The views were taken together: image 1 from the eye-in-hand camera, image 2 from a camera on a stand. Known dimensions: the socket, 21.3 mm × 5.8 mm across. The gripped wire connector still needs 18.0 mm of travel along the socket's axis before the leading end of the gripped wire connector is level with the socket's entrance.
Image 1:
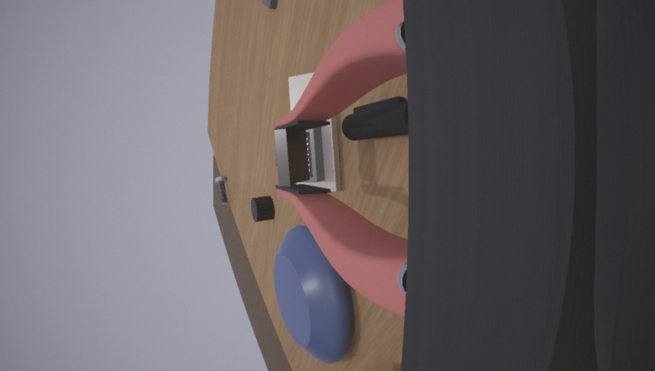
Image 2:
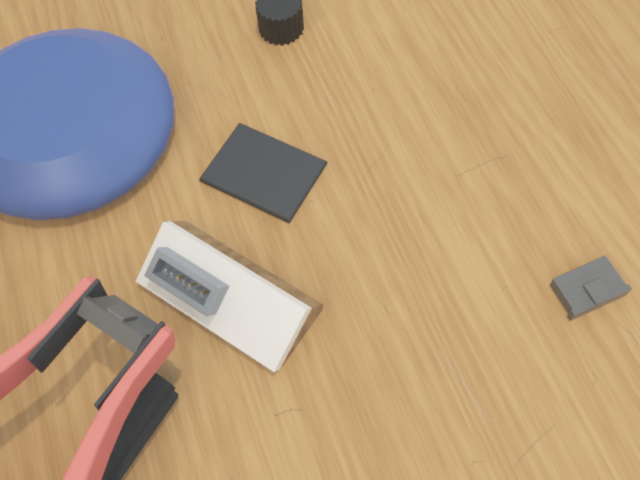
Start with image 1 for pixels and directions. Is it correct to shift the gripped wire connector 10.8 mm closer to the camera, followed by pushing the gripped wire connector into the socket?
Not yet. That move goes the wrong way. Move the gripped wire connector 10.8 mm farther from the camera. Then push it straight in.
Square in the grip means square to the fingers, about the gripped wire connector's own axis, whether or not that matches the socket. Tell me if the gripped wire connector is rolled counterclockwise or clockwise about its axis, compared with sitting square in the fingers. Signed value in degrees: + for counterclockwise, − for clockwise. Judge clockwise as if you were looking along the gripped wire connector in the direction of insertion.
1.4
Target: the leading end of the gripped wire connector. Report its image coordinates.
(303, 155)
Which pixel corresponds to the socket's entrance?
(306, 154)
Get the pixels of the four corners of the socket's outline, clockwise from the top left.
(299, 132), (309, 131), (312, 177), (302, 177)
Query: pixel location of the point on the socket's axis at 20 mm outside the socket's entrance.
(279, 158)
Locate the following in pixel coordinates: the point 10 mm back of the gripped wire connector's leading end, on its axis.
(288, 157)
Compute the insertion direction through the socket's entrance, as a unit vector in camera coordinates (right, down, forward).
[0.51, -0.15, 0.85]
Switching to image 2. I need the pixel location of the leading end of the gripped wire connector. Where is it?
(137, 319)
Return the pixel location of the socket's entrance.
(181, 281)
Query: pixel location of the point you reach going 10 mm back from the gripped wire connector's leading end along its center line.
(117, 323)
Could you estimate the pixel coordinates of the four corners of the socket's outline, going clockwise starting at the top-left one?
(159, 257), (211, 290), (203, 306), (152, 273)
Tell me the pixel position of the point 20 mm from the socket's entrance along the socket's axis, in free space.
(146, 287)
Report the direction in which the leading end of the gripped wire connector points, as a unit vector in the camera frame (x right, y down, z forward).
[0.33, -0.03, 0.94]
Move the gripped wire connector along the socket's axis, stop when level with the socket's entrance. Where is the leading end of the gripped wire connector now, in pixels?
(169, 311)
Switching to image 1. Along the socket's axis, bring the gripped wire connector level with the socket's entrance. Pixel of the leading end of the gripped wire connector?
(325, 152)
